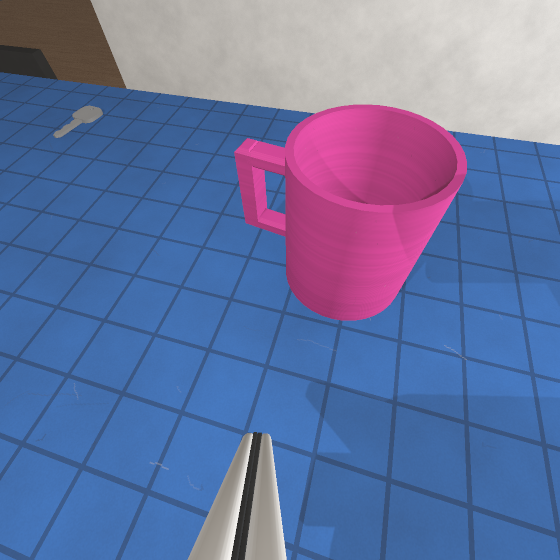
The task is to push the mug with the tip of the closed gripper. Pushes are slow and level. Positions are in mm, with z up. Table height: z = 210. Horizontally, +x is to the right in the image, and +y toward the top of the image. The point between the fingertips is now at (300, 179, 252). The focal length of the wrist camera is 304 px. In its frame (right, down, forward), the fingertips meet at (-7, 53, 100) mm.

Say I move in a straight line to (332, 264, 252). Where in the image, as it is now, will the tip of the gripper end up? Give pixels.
(332, 242)

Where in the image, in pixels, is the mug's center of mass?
(340, 226)

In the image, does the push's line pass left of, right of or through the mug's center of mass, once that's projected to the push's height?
Through it

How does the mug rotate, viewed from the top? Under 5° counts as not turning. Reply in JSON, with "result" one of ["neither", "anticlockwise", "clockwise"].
{"result": "neither"}

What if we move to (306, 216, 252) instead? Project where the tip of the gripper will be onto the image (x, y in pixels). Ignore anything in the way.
(277, 335)

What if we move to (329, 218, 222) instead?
(326, 354)
